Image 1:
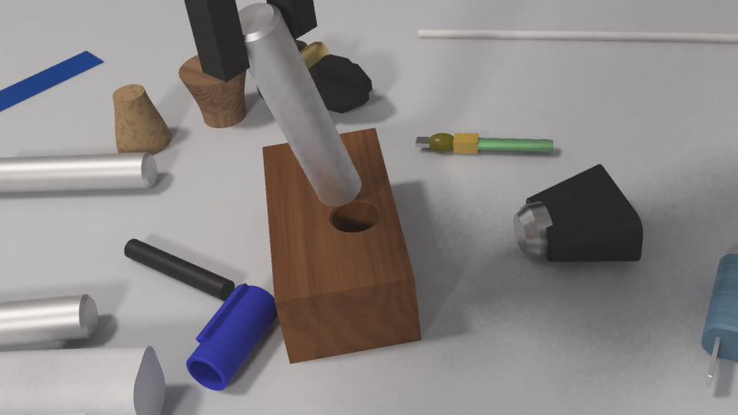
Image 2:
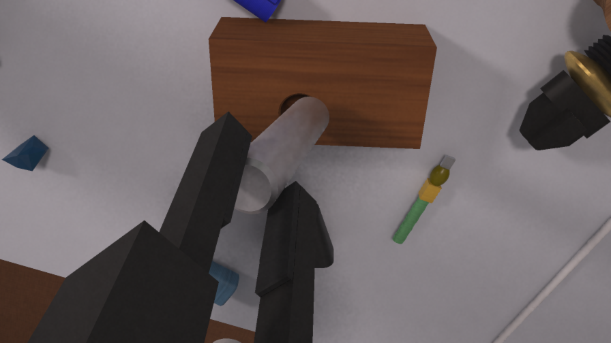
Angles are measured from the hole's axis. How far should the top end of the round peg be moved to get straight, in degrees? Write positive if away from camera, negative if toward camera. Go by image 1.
+11°
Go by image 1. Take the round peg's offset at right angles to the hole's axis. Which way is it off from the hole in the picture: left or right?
Left
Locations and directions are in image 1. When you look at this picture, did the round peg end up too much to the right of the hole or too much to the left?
left
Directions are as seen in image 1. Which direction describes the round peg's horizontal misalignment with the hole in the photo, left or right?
Left
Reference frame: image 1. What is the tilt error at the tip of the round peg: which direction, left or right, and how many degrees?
Right, 12°
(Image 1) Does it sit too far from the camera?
Yes.
